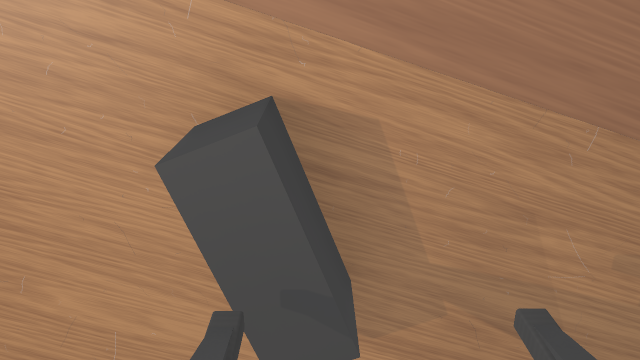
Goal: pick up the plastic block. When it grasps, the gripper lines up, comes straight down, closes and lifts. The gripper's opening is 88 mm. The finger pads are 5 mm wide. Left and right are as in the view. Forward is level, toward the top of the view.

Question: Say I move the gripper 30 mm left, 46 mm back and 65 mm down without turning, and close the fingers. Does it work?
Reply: No

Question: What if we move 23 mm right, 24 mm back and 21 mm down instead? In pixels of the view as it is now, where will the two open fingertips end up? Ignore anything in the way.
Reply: (316, 338) and (544, 336)

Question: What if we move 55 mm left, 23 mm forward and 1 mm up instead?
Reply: (60, 260) and (347, 258)

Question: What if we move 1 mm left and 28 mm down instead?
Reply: (251, 274) and (482, 272)
